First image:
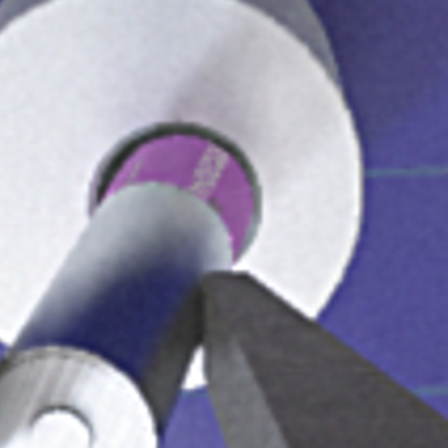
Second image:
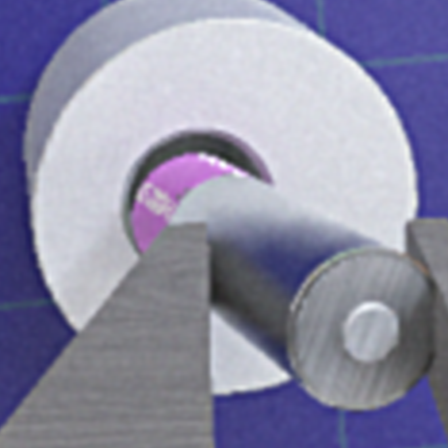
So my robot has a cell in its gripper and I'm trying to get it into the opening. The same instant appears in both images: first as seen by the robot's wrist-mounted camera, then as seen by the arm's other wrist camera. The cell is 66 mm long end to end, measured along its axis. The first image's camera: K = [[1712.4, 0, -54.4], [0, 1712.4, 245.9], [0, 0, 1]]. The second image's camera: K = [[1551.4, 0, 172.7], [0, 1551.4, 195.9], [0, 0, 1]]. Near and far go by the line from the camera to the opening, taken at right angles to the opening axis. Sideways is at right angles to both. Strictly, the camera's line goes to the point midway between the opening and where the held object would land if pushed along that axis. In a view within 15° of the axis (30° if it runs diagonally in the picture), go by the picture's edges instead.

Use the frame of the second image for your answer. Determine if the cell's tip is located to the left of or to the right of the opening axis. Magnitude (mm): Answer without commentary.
2 mm left
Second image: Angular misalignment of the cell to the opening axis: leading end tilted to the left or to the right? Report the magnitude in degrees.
10.1 degrees left
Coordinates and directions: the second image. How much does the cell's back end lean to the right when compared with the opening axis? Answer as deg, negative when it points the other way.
10.1
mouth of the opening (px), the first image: (174, 206)
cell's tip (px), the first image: (183, 201)
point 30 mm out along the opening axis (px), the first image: (169, 285)
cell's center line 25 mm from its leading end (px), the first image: (145, 275)
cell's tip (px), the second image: (191, 215)
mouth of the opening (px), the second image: (198, 204)
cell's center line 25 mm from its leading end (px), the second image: (246, 251)
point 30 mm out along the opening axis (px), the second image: (229, 262)
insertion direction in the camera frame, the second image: [-0.12, -0.24, 0.96]
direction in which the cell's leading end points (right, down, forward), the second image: [-0.28, -0.18, 0.94]
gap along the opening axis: 2 mm
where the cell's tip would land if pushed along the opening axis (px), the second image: (190, 213)
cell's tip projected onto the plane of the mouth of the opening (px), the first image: (184, 197)
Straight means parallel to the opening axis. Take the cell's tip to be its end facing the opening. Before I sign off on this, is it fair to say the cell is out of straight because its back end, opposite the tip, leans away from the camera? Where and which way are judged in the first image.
Yes
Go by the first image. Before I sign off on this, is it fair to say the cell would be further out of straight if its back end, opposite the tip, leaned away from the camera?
Yes
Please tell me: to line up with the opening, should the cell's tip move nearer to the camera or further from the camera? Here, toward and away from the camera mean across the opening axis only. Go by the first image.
further
